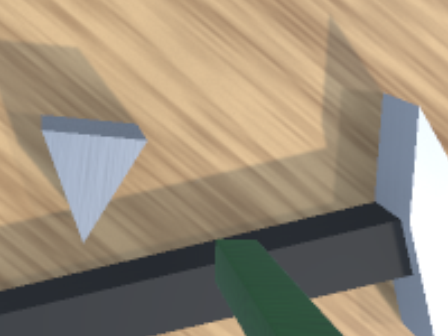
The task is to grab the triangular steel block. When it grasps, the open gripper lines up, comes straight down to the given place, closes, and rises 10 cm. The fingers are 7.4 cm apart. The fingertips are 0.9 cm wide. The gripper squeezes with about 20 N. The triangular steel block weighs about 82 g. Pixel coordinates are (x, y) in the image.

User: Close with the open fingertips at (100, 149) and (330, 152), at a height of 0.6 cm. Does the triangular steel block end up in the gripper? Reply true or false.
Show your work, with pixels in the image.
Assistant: Way in: a finger hits the triangular steel block at (78, 177).
Answer: false
